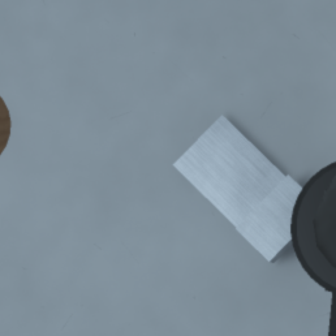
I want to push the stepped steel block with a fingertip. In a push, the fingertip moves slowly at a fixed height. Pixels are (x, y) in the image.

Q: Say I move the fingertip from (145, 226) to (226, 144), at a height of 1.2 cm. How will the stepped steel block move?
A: It slides, and turns clockwise by about 35° (seen from above).
